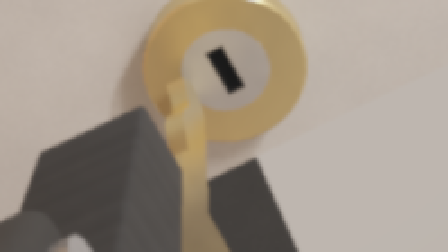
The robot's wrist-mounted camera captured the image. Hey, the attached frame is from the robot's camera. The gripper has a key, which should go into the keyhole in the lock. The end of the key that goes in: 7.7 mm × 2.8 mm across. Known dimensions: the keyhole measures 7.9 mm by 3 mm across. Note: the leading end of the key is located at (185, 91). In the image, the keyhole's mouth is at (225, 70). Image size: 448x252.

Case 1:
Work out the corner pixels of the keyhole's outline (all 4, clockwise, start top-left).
(204, 53), (222, 45), (246, 86), (228, 94)
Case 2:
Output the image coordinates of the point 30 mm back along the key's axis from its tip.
(185, 202)
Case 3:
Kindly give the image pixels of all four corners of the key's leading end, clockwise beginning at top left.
(174, 88), (190, 81), (196, 93), (180, 100)
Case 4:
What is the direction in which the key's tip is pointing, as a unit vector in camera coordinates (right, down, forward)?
[0.00, -0.30, 0.95]
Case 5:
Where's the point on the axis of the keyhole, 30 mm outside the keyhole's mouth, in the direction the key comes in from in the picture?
(234, 174)
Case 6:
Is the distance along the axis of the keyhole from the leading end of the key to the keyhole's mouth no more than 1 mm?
yes
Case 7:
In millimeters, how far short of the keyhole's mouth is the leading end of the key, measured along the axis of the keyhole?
0.2 mm
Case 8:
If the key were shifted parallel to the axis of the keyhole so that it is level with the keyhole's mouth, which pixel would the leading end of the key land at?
(185, 90)
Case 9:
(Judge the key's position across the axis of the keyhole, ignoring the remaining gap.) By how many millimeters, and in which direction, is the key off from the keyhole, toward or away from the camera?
3.2 mm away from the camera
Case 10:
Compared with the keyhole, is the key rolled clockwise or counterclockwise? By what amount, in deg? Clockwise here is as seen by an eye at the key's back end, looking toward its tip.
clockwise, 1°
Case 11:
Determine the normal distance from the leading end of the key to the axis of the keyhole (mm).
7.1 mm
